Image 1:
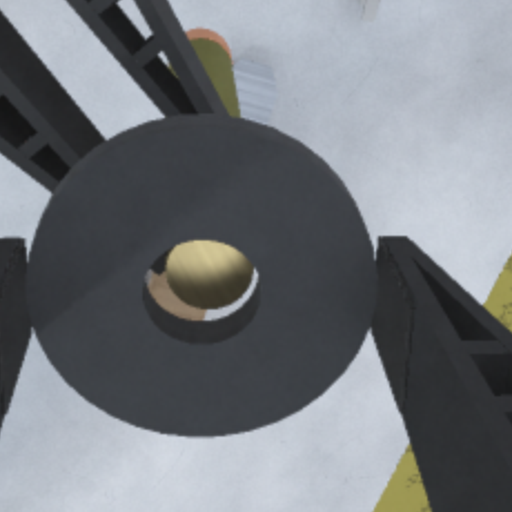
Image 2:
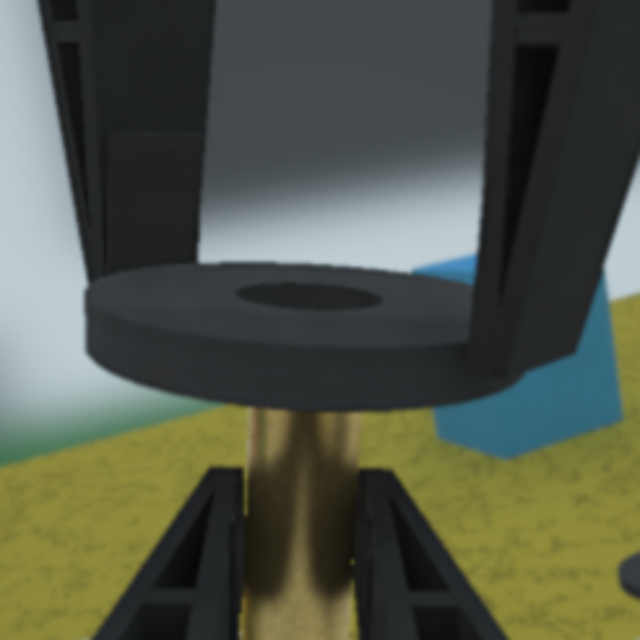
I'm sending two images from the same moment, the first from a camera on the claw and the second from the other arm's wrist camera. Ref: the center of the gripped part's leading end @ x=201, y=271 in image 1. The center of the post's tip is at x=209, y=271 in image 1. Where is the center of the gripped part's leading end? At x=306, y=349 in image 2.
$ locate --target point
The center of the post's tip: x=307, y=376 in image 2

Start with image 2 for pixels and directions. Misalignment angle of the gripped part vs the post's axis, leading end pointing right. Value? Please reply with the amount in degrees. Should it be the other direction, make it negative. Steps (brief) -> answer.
Leading end at x=306, y=349
10 mm back along its center line: x=311, y=253
If it were straight, that would be at x=311, y=253
The difference has a component of 0.2 px right
At about 9.8 px/mm, that's 0.2 / 9.8 = 0.0 mm
Its back end leans asin(0.0 / 10) = 0° that way
Final answer: 0

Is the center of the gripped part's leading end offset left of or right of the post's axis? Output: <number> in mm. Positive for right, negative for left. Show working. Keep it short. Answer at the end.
Leading end at x=306, y=349, post at x=307, y=376
Gap along the axis ≈ 3.5 mm
Pushed straight on, it lands at x=304, y=382
Its miss has a component of 2.2 px left
Scale that way ≈ 9.41 px/mm
Offset = 2.2 / 9.41 = 0.2 mm
Final answer: -0.2

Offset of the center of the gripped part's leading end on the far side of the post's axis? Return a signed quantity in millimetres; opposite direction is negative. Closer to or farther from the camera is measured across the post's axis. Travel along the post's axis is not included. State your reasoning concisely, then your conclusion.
Image 2: leading end at x=306, y=349, post at x=307, y=376
Image 1: leading end at x=201, y=271, post at x=209, y=271
Let g be the gap along the axis, d the offset away from image 2's camera, and s the offset to the right in image 2
s ≈ -0.2 mm
In image 2 it looks 2.9 mm out along the axis: 0.97 g + 0.26 d = 2.9
In image 1 it looks 0.0 mm out along the axis: 0.49 g + 0.71 d + 0.5 s = 0.0
Solving: g = 3.6 mm, d = -2.4 mm
Final answer: -2.4
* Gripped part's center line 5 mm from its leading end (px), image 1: x=201, y=290
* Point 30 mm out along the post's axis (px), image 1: x=216, y=410
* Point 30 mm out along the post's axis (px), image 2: x=321, y=87
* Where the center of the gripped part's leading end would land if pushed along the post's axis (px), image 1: x=201, y=259
